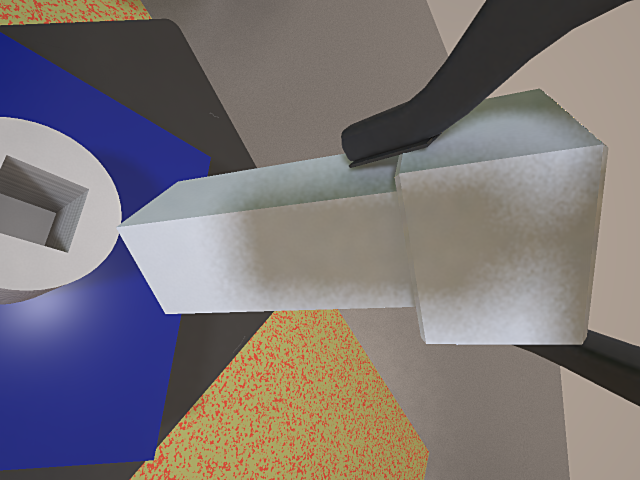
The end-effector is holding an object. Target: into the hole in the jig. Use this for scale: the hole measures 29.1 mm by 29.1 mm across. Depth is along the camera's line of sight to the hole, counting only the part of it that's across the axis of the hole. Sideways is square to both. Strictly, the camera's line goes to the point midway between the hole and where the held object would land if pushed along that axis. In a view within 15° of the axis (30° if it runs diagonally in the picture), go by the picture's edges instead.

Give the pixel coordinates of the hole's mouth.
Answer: (38, 205)
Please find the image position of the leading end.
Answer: (172, 244)
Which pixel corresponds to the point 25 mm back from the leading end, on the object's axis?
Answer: (247, 237)
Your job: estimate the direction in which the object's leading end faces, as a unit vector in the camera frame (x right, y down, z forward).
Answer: [-0.94, 0.09, 0.33]
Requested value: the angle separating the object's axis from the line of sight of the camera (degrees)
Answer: 50
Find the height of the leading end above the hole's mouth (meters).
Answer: 0.0666
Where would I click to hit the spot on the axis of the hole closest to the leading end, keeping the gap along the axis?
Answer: (121, 137)
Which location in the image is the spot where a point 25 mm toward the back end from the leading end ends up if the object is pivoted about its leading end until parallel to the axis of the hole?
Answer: (226, 222)
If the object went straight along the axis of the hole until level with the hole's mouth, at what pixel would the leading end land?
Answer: (78, 283)
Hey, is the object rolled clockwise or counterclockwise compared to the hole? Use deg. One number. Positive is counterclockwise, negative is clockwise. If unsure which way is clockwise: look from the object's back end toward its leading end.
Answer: -35
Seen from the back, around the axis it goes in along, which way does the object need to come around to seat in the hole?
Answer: Counterclockwise
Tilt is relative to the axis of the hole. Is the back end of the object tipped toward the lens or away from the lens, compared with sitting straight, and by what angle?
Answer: Away from the lens, 11°
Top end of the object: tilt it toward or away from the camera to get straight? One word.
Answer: toward
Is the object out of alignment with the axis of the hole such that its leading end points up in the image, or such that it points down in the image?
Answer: up
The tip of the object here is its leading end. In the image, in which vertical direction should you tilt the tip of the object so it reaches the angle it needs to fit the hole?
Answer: Down
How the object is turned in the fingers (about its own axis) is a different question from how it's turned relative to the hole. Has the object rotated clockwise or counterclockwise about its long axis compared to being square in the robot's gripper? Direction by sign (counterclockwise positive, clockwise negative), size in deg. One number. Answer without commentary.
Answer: 1
